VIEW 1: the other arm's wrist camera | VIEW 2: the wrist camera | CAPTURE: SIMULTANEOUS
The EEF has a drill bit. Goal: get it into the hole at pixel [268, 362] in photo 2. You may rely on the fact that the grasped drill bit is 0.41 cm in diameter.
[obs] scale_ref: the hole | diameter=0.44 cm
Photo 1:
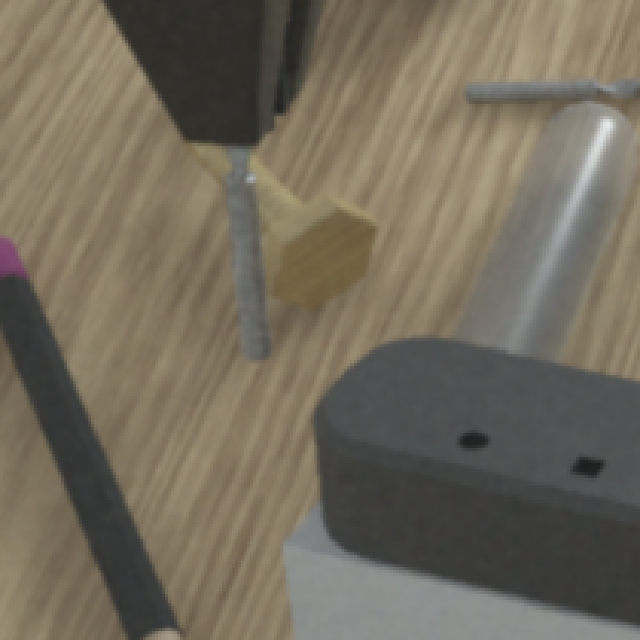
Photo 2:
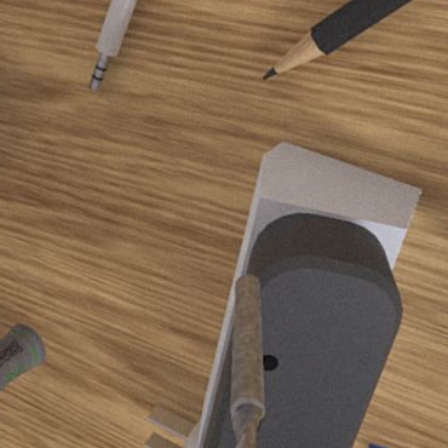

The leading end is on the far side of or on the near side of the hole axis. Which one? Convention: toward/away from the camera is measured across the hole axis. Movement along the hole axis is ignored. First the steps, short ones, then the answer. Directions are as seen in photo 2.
Photo 2: leading end at [247, 283], hole at [268, 362]
Photo 1: leading end at [256, 354], hole at [473, 440]
Let g be the gap along the axis, d the offset away from photo 2's camera, and s the offset to the right in photo 2
s ≈ -4.6 mm
In photo 2 it looks -12.2 mm out along the axis: 0.66 g + 0.75 d + 0.02 s = -12.2
In photo 1 it looks 13.5 mm out along the axis: 0.8 g - 0.17 d + 0.57 s = 13.5
Solving: g = 14.1 mm, d = -28.5 mm
Answer: near side
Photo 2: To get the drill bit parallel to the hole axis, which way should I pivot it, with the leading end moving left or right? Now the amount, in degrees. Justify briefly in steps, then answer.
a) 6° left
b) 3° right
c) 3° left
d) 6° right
Leading end at [247, 283]
30 mm back along its center line: [247, 431]
If it were straight, that would be at [233, 431]
The difference has a component of 14.3 px right
At about 8.69 px/mm, that's 14.3 / 8.69 = 1.6 mm
Its tail end leans asin(1.6 / 30) = 3° that way, so its leading end points left
Answer: b
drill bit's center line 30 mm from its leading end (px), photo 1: [237, 156]
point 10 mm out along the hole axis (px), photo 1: [470, 383]
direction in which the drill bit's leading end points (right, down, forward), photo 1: [-0.06, 0.87, 0.49]
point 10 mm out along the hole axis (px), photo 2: [267, 399]
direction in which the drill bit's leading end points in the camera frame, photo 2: [0.00, -0.38, 0.93]
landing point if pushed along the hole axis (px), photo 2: [251, 241]
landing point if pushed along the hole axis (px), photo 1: [266, 437]
